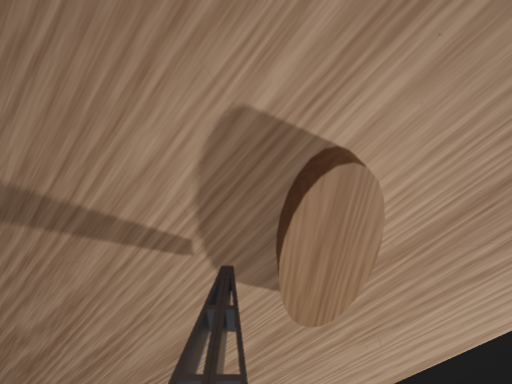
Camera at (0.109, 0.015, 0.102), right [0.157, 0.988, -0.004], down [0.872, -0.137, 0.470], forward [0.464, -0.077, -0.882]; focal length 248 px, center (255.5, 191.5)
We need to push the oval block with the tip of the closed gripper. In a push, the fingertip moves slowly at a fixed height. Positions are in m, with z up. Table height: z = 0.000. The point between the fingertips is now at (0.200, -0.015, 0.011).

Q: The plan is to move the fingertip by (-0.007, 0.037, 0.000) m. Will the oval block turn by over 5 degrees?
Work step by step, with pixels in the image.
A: The push goes from (228, 273) to (301, 253).
In the image, it goes mostly right.
The center of mass is at (322, 246).
The push's line passes through the center of mass.
Pushing right, through the center of mass, slides it with almost no turn.
Answer: No
